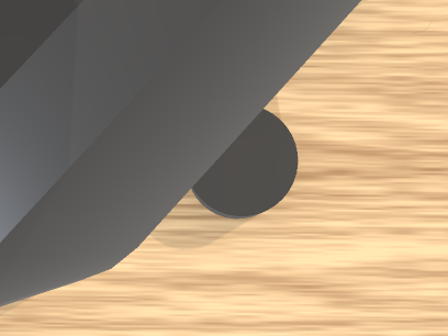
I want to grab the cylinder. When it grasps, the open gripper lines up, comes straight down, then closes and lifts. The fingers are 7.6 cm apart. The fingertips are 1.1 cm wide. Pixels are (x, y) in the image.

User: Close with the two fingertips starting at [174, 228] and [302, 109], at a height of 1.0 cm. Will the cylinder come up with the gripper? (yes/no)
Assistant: yes
